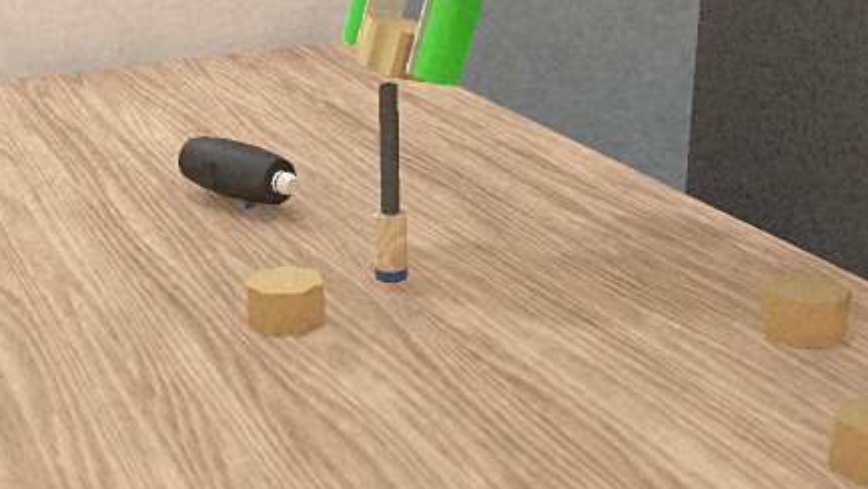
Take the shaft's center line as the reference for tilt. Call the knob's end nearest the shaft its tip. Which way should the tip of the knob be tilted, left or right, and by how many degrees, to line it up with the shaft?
Right, 16 degrees

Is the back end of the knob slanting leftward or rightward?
It slants rightward.

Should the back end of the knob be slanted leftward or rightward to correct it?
It should be slanted leftward.

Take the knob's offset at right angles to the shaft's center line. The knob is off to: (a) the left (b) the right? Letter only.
b

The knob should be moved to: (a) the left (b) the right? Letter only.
a

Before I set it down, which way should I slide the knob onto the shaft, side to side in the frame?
Left
